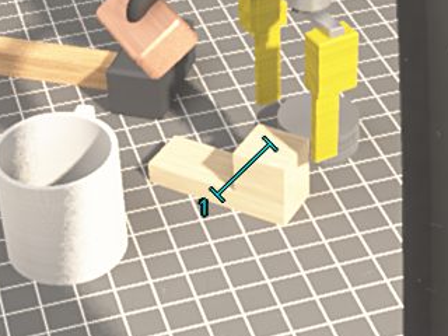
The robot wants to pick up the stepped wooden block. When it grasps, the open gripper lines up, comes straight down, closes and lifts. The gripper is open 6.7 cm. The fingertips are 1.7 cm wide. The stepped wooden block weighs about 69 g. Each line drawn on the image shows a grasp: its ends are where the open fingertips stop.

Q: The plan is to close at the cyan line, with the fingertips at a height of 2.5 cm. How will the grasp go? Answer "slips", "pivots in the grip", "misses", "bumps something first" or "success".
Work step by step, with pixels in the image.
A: Open fingertips: [217, 194] and [270, 143]
Way in: clear.
The fingers overlap it by 2.5 cm from their tips.
Width at the pads: 3.7 cm
Once gripped, the pads press on it head-on.
Weight: about 69 g
Center of mass: [245, 173], 0.3 cm horizontally from the middle of where it's gripped
The pads can hold that.
Answer: success
